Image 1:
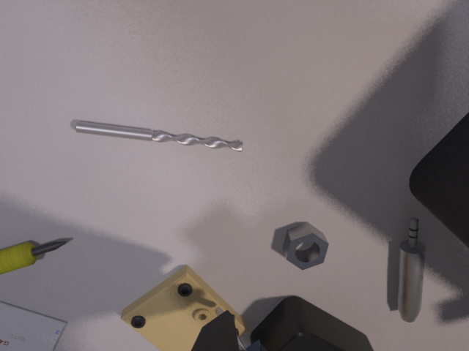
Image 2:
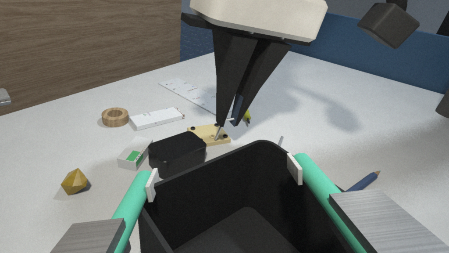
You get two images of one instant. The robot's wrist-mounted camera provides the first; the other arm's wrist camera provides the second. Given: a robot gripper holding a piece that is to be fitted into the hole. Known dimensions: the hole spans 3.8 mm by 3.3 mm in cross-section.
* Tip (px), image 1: [218, 310]
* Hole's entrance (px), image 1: [202, 317]
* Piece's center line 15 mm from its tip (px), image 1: [228, 327]
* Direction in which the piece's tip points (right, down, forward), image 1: [-0.31, -0.16, 0.94]
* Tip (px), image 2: [215, 138]
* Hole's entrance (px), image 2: [212, 135]
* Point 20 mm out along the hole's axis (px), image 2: [214, 121]
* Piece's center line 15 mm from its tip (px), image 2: [219, 130]
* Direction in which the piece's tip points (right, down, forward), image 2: [-0.30, 0.62, 0.73]
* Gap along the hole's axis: 1.8 mm
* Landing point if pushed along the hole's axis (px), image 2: [215, 139]
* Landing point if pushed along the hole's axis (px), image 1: [217, 307]

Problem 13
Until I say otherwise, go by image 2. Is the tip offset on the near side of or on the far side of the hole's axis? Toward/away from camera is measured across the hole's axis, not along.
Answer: Near side

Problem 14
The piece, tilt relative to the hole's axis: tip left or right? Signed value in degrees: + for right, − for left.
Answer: -11

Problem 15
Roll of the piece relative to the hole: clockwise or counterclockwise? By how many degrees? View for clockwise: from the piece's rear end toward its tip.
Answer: Hard to tell from this view: probably between 4° clockwise and 36° counterclockwise. I'd look again from closer, or from another side.

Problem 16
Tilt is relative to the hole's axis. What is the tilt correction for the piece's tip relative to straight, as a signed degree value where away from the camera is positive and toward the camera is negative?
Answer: -16°

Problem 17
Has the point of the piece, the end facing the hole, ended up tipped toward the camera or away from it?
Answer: Away from it

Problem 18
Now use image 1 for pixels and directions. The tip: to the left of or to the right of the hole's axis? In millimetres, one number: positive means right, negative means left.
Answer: 6.9
